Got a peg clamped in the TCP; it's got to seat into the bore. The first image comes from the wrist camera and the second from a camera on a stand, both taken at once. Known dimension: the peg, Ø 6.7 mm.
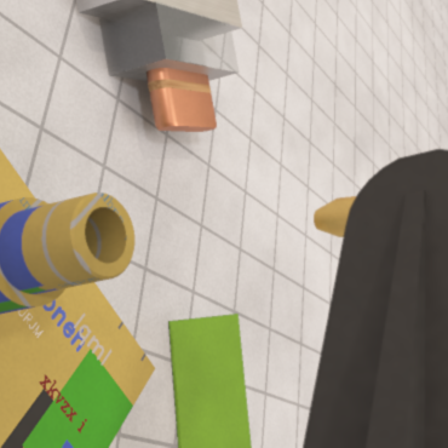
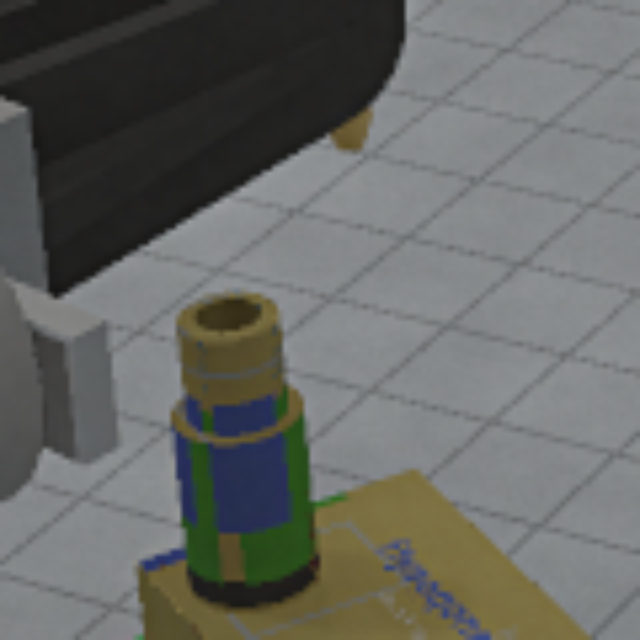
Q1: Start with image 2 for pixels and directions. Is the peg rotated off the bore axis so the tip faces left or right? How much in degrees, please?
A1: right, 3°
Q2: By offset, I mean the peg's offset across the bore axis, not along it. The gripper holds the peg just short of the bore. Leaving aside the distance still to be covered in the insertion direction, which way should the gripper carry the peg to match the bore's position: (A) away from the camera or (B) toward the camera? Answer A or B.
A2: A
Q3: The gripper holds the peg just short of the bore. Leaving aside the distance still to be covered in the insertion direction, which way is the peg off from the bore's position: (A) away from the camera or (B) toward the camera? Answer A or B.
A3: B
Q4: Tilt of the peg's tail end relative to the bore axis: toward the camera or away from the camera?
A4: toward
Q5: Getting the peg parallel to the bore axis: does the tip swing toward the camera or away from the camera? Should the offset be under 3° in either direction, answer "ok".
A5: toward
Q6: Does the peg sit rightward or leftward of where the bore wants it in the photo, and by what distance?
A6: Rightward, 18 mm
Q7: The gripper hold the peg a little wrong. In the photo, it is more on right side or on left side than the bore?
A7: Right side
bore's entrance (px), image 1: [106, 234]
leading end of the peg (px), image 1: [318, 219]
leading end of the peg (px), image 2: [350, 145]
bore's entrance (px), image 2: [227, 315]
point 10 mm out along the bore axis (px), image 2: [220, 248]
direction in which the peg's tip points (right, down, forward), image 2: [0.09, 0.89, 0.46]
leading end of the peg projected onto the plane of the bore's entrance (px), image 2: [367, 328]
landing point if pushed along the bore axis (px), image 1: [185, 247]
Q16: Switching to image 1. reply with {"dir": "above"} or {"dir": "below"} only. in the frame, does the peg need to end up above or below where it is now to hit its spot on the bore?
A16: {"dir": "above"}
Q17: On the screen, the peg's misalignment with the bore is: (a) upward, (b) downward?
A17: (b) downward
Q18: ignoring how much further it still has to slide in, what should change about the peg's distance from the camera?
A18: make it closer
